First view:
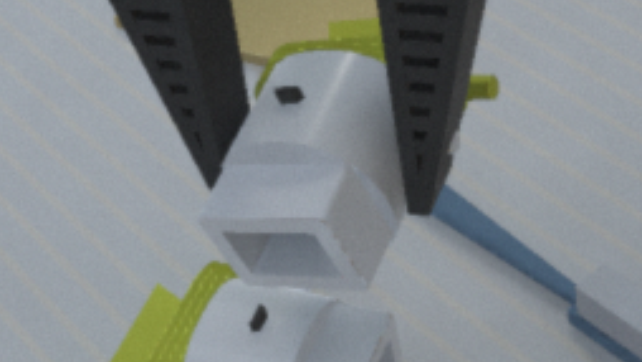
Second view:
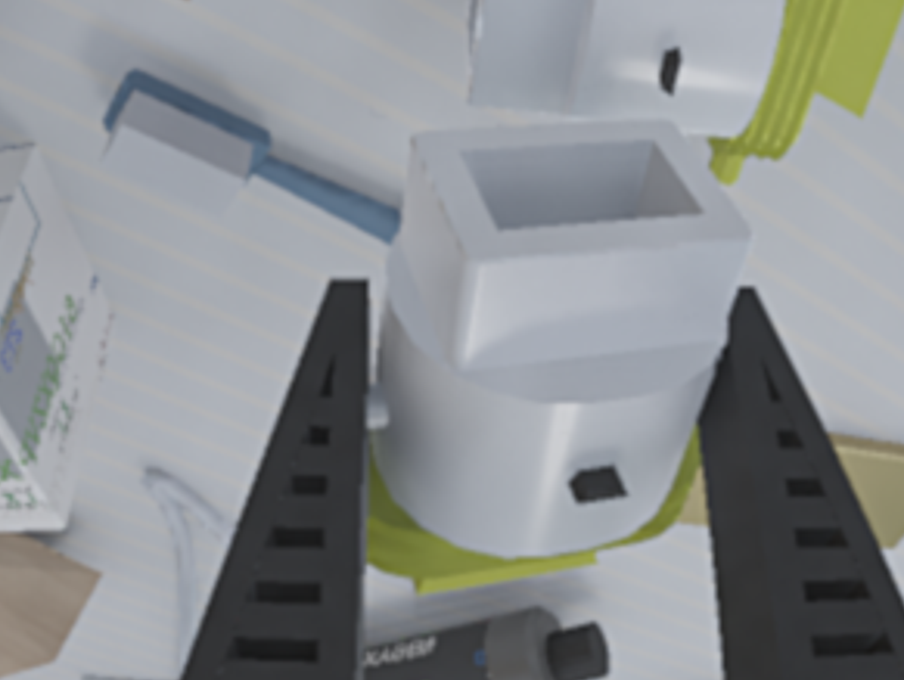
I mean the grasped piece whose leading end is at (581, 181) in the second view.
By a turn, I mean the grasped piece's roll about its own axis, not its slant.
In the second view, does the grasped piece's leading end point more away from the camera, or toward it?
Toward
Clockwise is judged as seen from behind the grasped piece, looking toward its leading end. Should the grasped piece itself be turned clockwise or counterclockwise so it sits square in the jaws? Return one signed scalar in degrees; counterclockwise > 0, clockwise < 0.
15
